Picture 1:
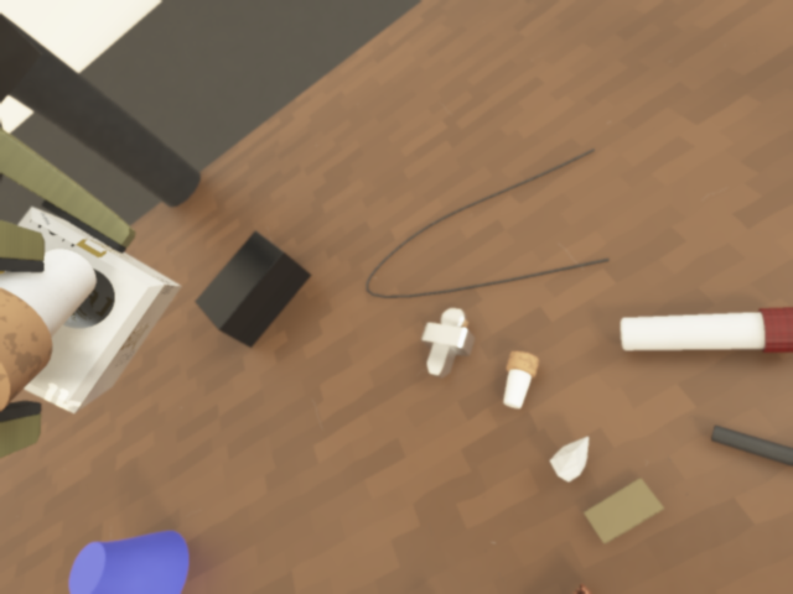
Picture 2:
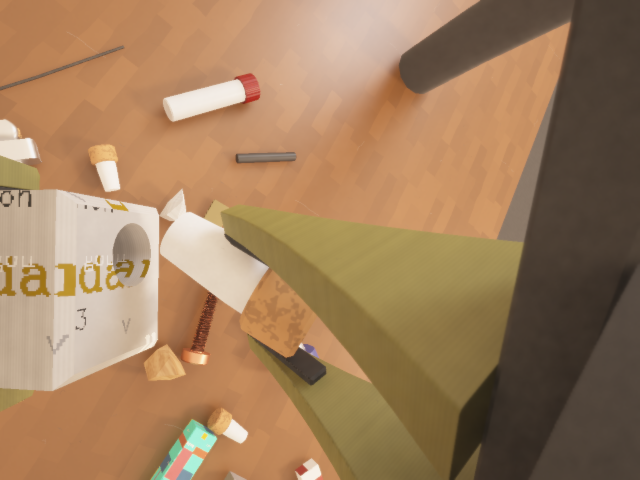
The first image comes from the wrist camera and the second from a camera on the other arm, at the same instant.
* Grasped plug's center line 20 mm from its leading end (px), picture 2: (258, 284)
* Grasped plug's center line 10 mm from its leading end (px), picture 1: (36, 297)
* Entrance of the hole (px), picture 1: (80, 297)
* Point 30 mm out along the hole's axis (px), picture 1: (19, 298)
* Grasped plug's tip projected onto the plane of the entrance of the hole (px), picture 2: (128, 234)
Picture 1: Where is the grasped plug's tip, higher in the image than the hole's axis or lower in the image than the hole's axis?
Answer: Higher
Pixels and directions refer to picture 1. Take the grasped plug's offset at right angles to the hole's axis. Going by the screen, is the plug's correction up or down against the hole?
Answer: The correction is down on the screen.
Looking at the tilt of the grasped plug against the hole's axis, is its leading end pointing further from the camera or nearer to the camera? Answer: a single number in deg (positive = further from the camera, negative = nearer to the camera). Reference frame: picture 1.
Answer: -14
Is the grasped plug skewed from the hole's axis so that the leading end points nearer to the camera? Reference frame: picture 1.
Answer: Yes
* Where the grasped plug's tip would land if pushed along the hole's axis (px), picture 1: (84, 276)
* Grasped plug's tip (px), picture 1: (67, 274)
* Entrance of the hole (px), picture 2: (133, 254)
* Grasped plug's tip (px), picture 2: (177, 234)
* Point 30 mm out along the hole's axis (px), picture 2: (268, 255)
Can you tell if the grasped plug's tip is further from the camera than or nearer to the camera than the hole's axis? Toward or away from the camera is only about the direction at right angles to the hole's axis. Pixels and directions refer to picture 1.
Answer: Nearer
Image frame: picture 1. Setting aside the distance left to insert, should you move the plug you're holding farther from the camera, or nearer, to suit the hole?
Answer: Farther
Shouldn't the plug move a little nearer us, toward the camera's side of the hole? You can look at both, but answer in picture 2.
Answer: No
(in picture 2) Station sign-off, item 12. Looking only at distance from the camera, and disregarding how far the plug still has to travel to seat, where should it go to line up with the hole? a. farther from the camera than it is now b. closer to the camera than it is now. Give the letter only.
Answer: a
